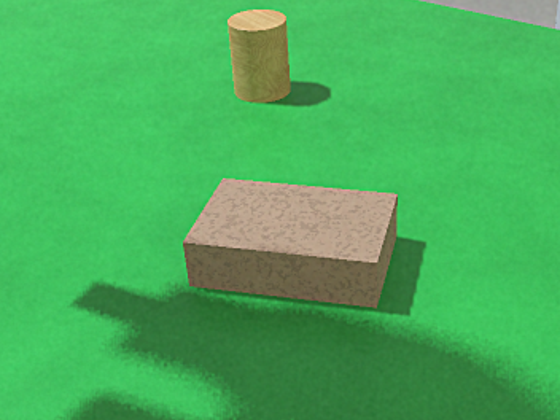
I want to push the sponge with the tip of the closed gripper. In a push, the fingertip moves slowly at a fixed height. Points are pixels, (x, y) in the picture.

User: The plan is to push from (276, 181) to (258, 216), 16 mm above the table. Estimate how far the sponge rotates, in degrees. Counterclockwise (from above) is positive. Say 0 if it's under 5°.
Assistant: 21
